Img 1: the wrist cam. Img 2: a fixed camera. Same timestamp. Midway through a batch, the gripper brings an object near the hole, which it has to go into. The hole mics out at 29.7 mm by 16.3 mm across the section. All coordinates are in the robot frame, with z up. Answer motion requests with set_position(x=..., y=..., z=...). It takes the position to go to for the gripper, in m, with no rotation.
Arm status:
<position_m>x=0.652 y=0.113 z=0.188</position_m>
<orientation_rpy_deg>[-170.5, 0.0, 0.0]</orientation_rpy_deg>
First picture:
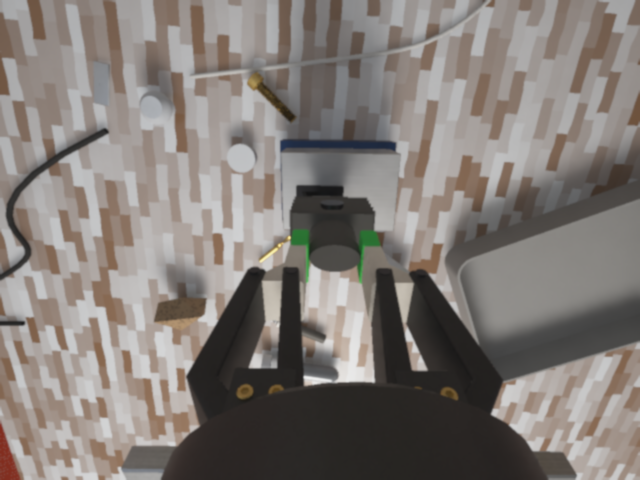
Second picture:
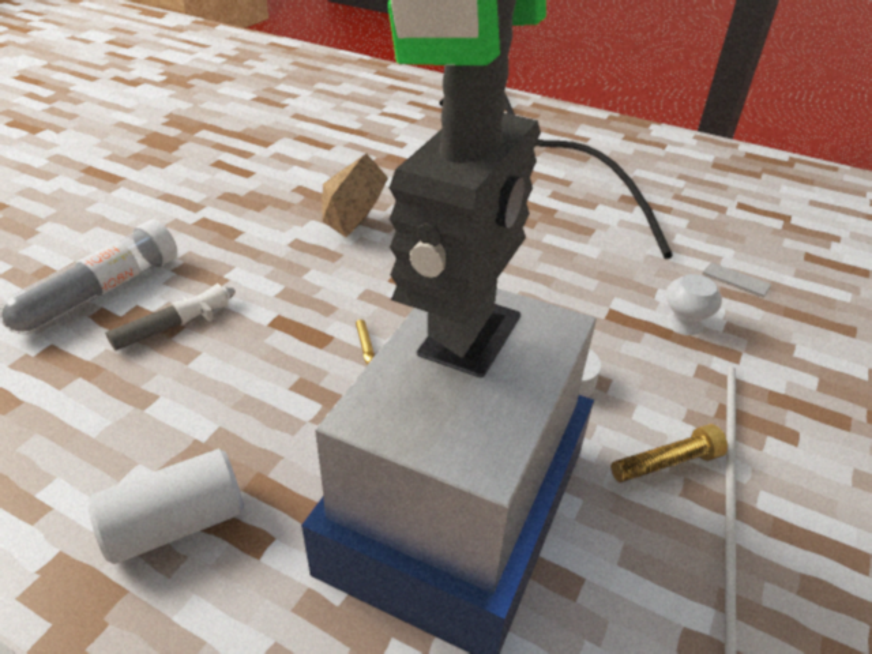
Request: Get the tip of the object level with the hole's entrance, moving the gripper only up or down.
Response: set_position(x=0.652, y=0.113, z=0.181)
